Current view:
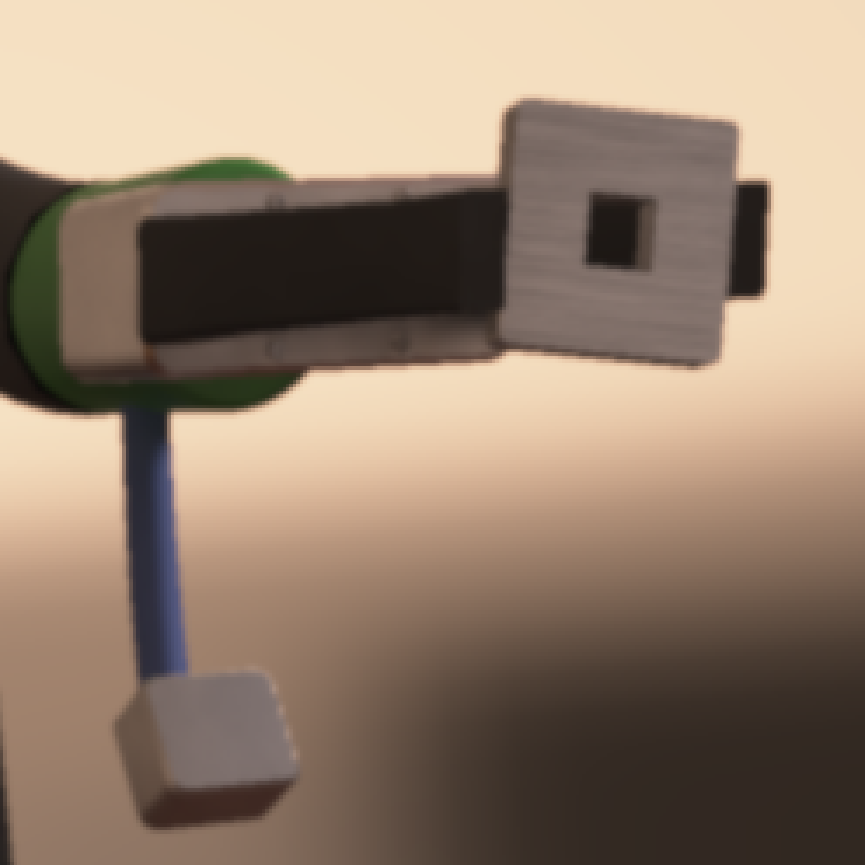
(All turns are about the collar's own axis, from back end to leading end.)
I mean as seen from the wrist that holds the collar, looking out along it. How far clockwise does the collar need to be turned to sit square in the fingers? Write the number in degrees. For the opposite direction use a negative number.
9
